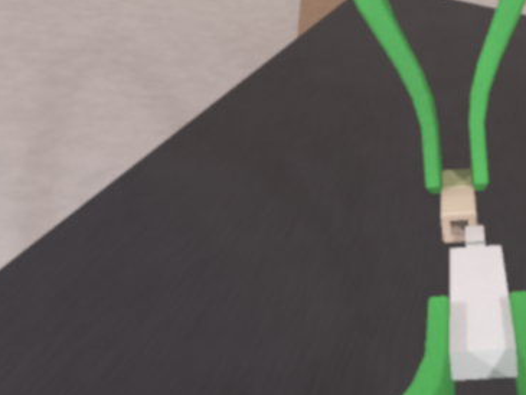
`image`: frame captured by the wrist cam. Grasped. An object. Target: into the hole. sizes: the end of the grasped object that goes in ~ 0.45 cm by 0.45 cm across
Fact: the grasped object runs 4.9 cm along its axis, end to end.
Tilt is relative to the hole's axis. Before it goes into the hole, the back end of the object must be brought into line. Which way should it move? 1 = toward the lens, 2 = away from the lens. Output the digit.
2
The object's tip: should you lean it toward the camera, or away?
toward
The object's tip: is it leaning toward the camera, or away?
away
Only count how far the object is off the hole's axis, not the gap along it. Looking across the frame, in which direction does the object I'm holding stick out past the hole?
To the right.
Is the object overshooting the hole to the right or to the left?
right
